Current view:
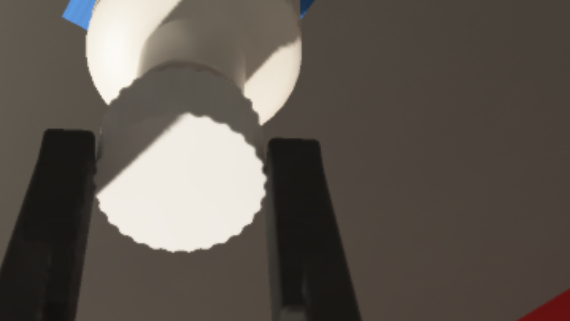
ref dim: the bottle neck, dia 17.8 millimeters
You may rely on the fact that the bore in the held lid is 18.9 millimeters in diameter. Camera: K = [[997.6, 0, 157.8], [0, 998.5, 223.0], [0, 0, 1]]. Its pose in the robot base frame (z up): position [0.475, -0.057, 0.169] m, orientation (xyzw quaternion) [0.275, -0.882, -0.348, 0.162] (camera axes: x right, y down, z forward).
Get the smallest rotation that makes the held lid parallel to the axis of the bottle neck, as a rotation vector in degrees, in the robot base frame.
[-2, 2, 0]
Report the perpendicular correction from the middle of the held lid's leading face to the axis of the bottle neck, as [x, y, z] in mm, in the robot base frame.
[-0.5, 0.2, 0.1]
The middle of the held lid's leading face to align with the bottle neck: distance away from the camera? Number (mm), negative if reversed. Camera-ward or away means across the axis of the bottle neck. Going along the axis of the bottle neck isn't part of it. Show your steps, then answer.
Leading end at (181, 137), bottle neck at (186, 109)
Gap along the axis ≈ 8.5 mm
Pushed straight on, it lands at (185, 106)
Its miss has a component of 2.5 px nearer to the camera
Scale that way ≈ 5.43 px/mm
Offset = 2.5 / 5.43 = 0.5 mm
Answer: 0.5
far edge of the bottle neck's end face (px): (181, 155)
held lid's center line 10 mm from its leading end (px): (179, 177)
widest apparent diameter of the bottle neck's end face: 114 px
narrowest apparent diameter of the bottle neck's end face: 96 px
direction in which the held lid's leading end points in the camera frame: [0.04, -0.63, 0.78]
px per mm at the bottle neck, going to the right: 6.4
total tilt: 3°
